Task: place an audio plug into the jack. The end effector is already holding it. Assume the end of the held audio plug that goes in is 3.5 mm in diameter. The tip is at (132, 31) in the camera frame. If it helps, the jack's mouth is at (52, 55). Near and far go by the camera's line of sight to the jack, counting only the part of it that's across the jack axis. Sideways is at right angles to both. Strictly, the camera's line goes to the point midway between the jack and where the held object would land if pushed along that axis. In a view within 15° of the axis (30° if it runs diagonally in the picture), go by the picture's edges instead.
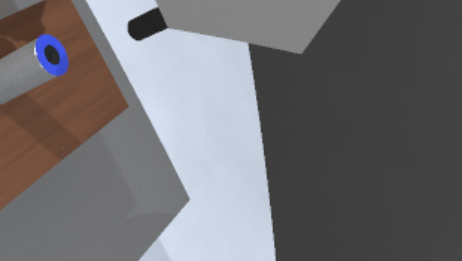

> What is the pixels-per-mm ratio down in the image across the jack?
5.8

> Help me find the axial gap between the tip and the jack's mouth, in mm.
17.6

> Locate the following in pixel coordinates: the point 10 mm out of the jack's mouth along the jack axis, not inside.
(95, 32)

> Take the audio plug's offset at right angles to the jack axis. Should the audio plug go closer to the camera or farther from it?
Farther

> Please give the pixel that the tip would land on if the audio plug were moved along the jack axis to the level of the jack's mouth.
(51, 71)

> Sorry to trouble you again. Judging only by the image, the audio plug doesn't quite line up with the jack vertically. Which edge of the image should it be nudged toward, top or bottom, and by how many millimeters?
Top, 2.4 mm

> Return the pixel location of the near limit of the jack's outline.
(45, 58)
